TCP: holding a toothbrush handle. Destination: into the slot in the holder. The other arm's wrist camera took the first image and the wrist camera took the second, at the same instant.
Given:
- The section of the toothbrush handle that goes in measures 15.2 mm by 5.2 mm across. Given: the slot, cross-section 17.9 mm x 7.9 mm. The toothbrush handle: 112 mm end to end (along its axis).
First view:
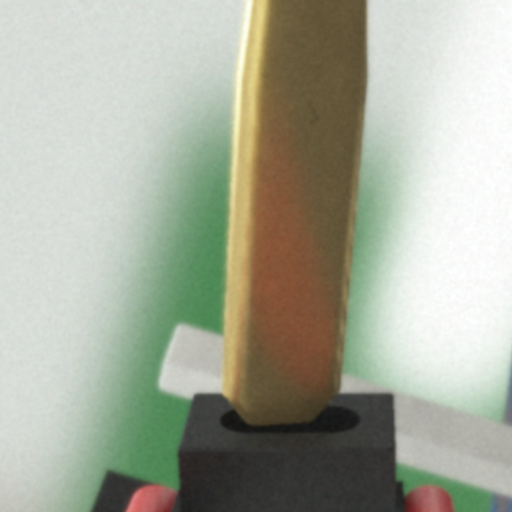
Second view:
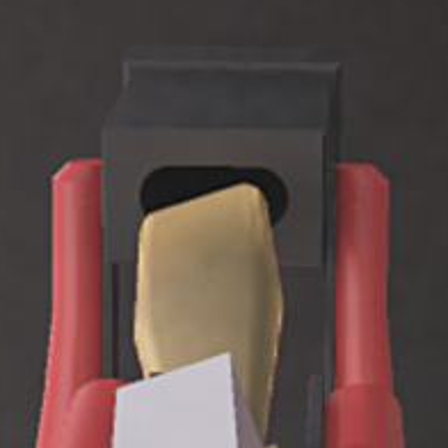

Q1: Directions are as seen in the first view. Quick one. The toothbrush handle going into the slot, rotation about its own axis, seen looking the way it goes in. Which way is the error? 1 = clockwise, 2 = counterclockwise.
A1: 2
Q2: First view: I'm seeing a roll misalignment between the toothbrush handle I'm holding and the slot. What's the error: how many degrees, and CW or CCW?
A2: 18.2° CCW
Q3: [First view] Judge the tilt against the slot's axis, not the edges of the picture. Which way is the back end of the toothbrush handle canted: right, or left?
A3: It's canted right.
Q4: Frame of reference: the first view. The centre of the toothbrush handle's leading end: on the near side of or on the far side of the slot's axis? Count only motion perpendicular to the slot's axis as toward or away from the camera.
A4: near side
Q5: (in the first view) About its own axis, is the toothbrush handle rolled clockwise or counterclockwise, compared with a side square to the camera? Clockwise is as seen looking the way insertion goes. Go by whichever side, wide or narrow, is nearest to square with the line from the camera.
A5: counterclockwise
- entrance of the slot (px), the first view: (290, 419)
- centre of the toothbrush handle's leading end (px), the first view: (279, 418)
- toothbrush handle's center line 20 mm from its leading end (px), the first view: (289, 268)
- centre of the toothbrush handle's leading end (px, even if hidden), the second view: (203, 211)
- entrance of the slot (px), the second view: (213, 198)
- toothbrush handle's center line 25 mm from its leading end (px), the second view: (206, 269)
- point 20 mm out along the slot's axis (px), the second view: (201, 241)
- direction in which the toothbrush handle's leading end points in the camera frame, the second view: [-0.08, -0.27, 0.96]
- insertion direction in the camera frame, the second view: [0.01, -0.27, 0.96]
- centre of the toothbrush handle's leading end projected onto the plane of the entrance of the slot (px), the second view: (203, 209)
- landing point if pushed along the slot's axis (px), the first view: (279, 424)
